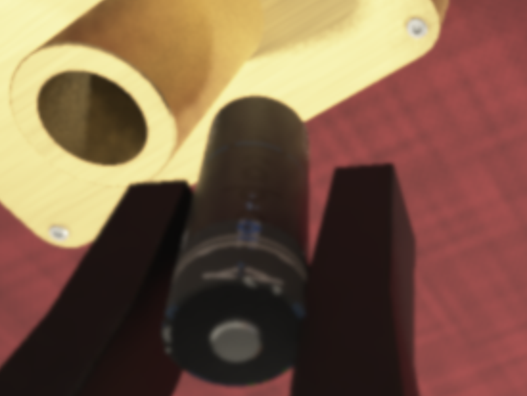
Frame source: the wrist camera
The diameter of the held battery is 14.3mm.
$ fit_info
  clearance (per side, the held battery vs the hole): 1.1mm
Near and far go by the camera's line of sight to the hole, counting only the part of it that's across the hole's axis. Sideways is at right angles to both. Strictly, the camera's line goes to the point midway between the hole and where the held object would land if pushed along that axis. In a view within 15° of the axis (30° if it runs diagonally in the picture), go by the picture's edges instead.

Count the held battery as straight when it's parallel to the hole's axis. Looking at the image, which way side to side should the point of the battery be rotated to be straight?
Right

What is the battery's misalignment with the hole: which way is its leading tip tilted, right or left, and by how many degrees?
Left, 8 degrees

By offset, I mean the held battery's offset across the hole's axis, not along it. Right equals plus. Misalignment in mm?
19.7 mm

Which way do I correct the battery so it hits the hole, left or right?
left

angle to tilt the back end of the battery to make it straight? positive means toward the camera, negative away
-11°

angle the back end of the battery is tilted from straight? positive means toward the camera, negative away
+11°
